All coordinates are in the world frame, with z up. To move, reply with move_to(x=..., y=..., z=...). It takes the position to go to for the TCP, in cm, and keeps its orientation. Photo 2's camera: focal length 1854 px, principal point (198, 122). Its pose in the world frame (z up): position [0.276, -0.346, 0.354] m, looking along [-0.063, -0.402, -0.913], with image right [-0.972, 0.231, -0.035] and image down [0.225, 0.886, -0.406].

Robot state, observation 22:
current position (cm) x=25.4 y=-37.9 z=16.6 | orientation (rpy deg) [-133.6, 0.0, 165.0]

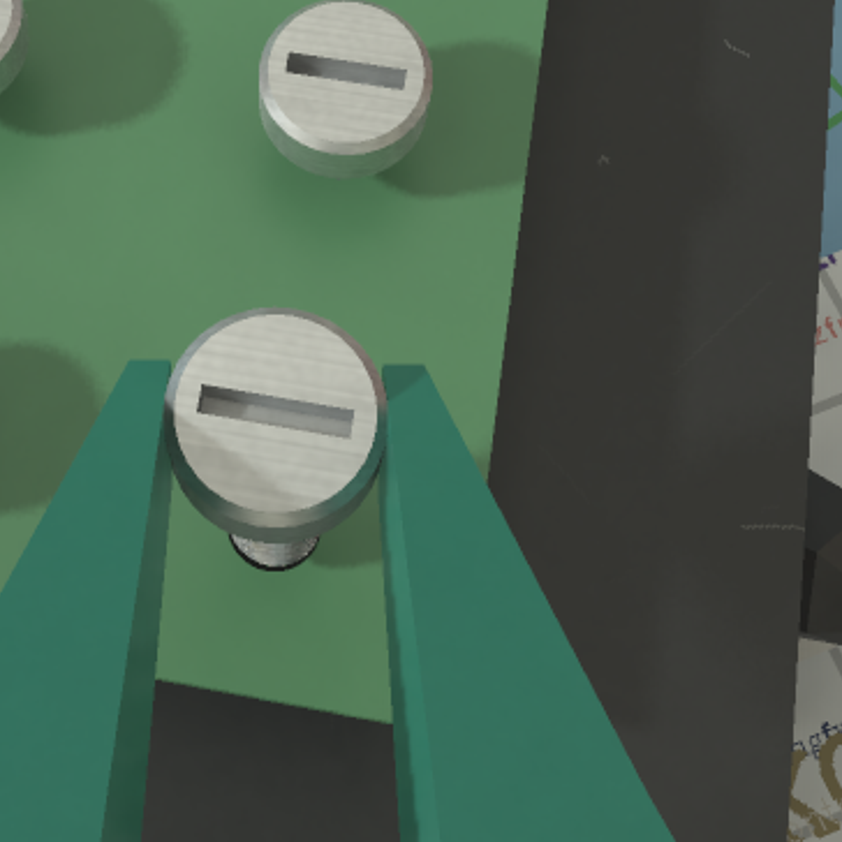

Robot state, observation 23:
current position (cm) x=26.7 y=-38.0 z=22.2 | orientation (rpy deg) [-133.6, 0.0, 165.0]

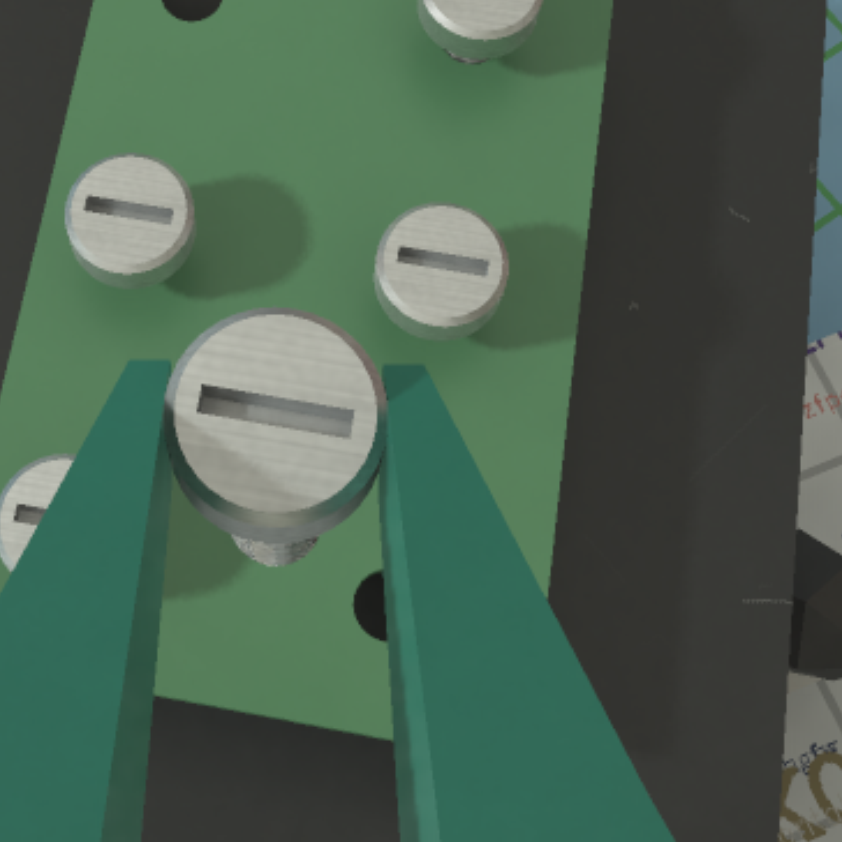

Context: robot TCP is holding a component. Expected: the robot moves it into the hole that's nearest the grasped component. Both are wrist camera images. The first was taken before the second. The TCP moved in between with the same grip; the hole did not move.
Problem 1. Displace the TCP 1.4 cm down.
move_to(x=26.7, y=-38.0, z=20.8)
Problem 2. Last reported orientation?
[-133.6, 0.0, 165.0]
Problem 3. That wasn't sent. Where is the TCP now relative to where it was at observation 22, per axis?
x=1.3 y=-0.1 z=5.6
